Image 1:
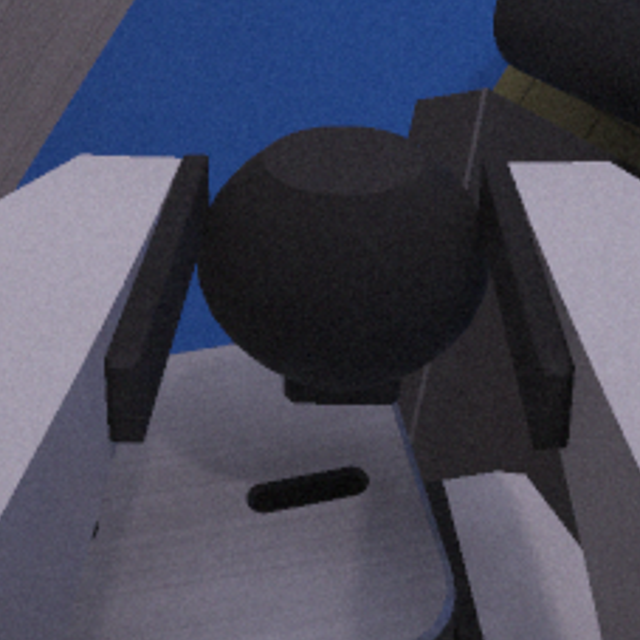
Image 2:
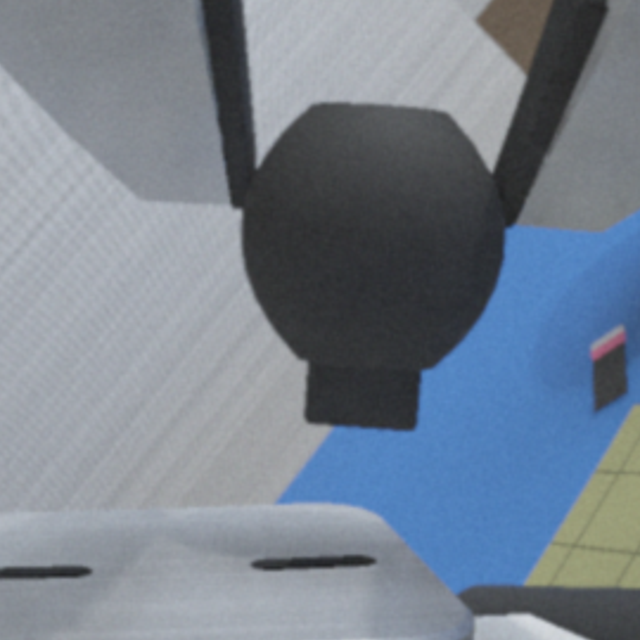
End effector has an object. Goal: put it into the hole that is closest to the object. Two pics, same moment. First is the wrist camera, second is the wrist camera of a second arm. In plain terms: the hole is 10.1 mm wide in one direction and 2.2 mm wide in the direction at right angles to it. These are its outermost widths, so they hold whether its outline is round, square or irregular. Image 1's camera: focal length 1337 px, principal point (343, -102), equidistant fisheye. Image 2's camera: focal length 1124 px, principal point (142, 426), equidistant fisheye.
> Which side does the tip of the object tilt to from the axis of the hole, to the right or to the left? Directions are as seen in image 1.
left
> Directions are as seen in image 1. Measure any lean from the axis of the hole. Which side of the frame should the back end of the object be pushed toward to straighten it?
Left
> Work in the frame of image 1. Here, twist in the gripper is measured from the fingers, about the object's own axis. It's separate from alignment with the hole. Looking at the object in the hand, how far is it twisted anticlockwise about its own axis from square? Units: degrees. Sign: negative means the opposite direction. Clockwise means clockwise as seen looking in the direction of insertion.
0
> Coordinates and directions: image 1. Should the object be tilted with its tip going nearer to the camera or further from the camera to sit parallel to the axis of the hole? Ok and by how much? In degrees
further, 1°
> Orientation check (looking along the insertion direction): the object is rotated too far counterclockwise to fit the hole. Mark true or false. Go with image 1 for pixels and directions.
False
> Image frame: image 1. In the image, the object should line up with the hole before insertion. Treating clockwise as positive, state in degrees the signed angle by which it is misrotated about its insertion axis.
+13°
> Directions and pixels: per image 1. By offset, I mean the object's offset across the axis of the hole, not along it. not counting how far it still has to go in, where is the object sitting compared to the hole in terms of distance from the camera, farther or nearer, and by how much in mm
farther, 1.4 mm
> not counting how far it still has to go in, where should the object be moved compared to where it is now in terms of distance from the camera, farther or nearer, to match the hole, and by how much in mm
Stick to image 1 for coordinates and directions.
nearer, 1.4 mm
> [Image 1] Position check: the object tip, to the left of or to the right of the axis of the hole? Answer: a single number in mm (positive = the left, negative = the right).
-3.8
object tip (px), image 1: (342, 395)
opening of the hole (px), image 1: (307, 489)
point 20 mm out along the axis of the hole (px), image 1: (290, 352)
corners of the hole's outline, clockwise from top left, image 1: (251, 490), (358, 469), (364, 488), (255, 510)
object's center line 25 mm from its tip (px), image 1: (344, 179)
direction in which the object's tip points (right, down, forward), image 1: [-0.01, 0.86, 0.51]
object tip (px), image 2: (360, 426)
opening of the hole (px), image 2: (314, 562)
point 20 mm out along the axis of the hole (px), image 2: (319, 332)
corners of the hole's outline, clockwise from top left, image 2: (255, 561), (366, 556), (372, 564), (259, 569)
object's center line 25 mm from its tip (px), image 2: (379, 131)
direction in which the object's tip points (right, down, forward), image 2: [-0.04, 0.98, 0.20]
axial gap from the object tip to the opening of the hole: 11.8 mm
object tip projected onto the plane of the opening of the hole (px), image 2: (355, 557)
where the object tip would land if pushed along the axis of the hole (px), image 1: (348, 473)
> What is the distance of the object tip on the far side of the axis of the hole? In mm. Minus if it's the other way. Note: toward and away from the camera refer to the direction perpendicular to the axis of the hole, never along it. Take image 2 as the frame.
1.9
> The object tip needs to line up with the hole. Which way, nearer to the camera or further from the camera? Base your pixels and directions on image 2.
nearer
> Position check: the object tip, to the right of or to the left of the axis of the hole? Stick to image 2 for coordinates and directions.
right
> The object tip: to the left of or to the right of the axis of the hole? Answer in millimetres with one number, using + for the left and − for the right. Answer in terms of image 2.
-3.6
